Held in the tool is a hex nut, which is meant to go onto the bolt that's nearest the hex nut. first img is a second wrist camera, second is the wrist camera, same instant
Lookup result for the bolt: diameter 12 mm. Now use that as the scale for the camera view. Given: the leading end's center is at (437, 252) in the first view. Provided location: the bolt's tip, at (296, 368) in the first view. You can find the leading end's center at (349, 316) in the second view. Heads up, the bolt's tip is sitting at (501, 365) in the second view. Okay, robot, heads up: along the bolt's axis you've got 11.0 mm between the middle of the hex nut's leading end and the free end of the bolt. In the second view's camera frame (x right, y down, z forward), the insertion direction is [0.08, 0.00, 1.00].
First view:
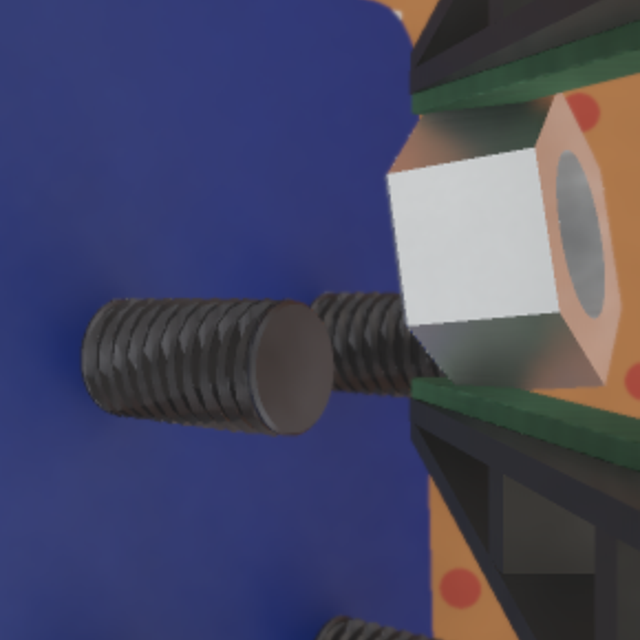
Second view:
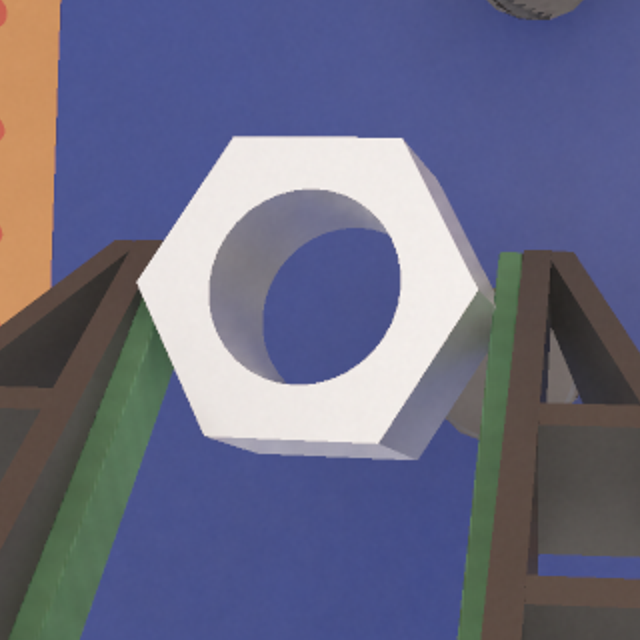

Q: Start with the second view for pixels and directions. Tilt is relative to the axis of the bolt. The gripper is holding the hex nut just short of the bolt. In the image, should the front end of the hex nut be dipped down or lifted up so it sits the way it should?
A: up

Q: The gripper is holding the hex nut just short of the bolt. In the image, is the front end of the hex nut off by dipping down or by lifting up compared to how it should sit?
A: down

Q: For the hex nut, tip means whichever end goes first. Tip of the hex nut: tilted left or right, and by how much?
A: Right by 6°

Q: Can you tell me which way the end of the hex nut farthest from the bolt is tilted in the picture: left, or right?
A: Left

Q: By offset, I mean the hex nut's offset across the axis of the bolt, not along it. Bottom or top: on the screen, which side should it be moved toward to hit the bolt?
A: bottom

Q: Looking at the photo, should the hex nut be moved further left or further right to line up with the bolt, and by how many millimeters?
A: Further right, 9.4 mm

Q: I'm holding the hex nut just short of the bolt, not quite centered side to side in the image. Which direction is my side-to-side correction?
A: Rightward.
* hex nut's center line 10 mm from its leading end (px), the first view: (578, 234)
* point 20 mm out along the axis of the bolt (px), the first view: (538, 383)
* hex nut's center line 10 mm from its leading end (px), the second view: (304, 286)
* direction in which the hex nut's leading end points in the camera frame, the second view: [0.18, 0.20, 0.96]
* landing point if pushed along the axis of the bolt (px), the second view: (376, 315)
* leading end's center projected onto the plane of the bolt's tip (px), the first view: (317, 256)

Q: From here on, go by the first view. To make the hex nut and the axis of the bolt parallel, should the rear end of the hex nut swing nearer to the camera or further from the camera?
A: nearer

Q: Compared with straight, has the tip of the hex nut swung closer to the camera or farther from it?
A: closer
